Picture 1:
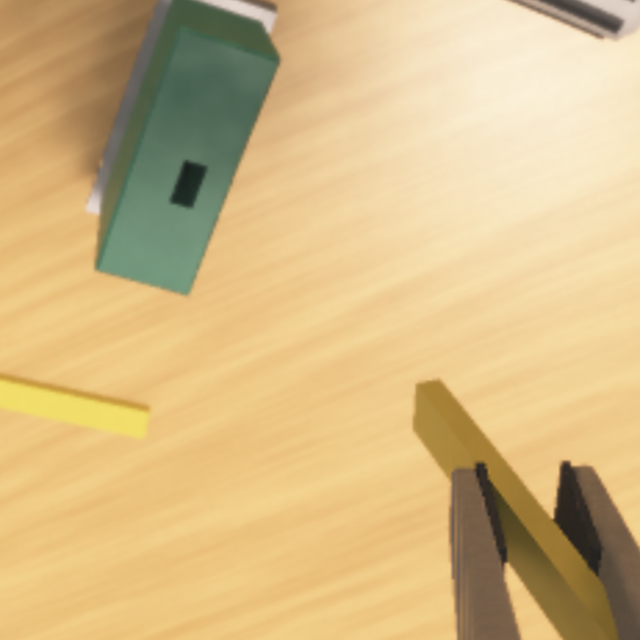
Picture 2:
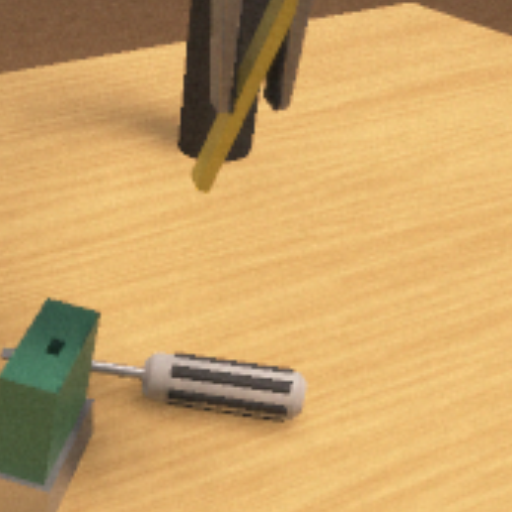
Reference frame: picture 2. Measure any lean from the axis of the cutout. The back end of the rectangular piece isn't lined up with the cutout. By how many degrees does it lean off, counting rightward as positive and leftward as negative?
+12°

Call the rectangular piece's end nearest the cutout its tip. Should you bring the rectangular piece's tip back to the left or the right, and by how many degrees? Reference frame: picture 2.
The right, 12°

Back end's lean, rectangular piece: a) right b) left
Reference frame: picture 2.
a

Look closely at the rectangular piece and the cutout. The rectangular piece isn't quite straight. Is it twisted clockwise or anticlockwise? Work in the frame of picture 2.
anticlockwise

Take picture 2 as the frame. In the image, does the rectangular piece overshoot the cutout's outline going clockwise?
No.

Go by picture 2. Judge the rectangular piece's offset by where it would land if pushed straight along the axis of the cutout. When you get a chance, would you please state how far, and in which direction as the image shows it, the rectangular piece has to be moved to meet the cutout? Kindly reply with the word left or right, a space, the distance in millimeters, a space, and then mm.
left 30.3 mm

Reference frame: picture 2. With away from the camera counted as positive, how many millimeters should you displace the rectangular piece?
5.2 mm
